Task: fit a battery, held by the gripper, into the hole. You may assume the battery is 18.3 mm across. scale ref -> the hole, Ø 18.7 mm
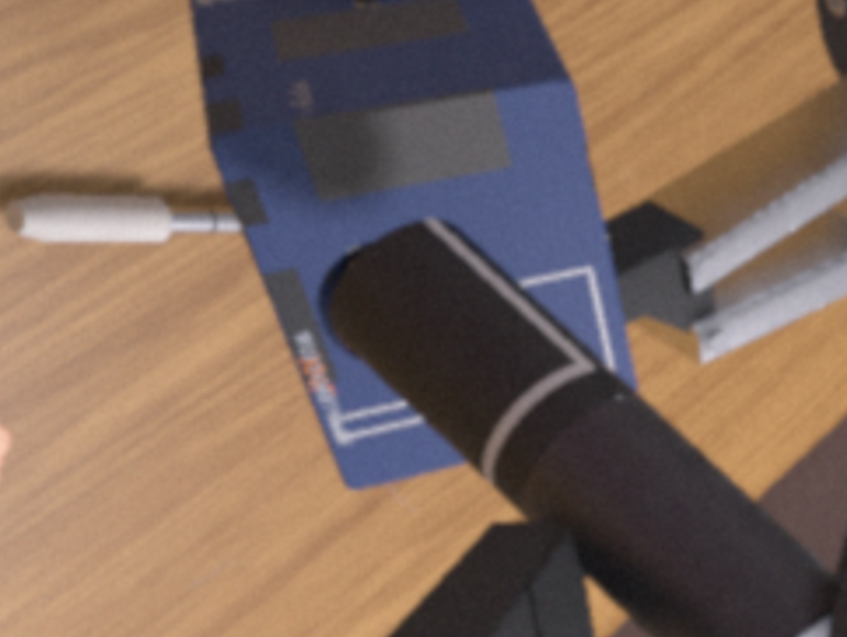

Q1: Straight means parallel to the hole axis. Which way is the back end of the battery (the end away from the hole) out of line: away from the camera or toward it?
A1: Away from the camera
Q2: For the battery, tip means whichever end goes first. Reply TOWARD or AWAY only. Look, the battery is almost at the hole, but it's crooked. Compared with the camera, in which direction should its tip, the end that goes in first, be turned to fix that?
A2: AWAY
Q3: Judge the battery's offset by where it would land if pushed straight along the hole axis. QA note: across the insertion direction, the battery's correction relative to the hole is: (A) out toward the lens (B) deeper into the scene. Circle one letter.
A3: B
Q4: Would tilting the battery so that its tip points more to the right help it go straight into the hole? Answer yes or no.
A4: yes
